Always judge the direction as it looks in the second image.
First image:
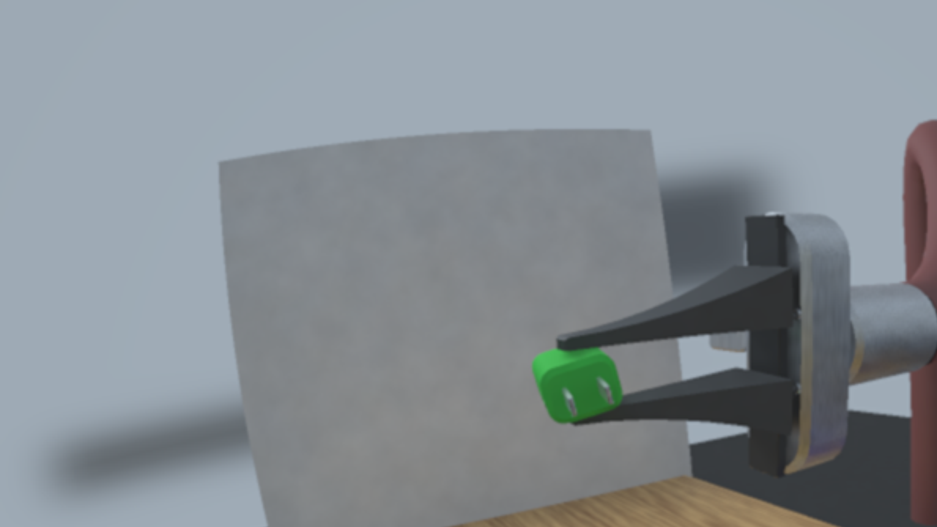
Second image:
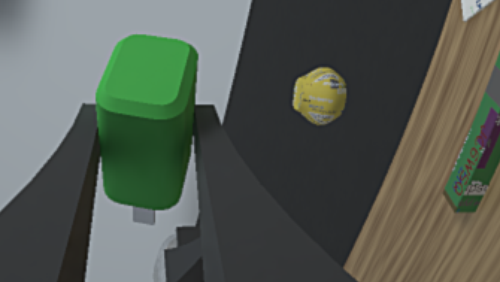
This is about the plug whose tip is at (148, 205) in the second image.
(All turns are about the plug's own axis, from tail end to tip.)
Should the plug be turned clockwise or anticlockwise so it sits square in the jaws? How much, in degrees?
Anticlockwise, 11.9°
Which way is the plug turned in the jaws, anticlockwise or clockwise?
Clockwise
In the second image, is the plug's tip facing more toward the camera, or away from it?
Away
